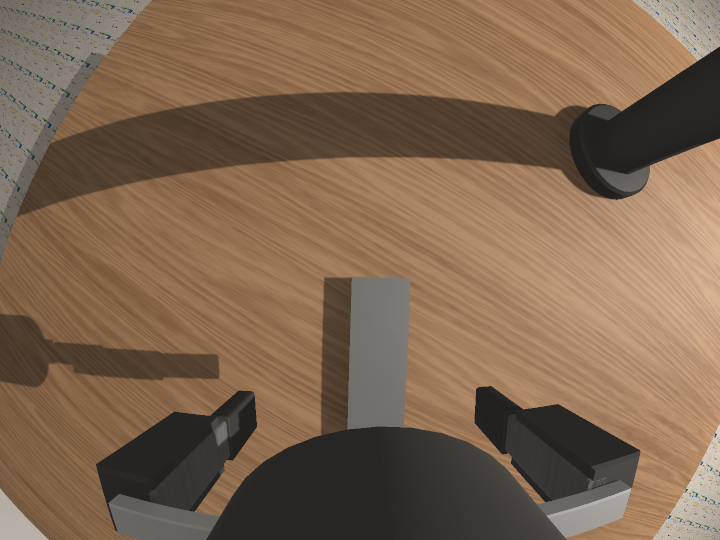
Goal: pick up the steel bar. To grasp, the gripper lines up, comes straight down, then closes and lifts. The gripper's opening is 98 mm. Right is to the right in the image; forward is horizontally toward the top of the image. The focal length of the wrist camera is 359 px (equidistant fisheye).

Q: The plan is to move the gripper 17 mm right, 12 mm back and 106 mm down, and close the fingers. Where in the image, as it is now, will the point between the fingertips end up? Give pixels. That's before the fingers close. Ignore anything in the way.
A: [385, 378]

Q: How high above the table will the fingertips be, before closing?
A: 7 mm

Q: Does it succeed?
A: Yes
